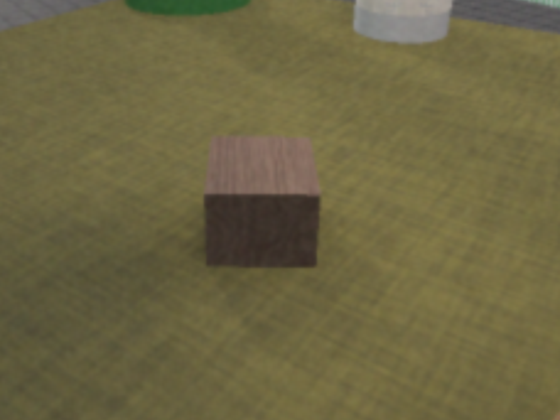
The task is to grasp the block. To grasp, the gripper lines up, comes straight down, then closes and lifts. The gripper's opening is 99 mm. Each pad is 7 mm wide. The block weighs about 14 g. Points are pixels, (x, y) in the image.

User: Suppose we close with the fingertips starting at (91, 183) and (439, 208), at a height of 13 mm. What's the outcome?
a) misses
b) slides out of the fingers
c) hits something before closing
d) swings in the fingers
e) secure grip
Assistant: e
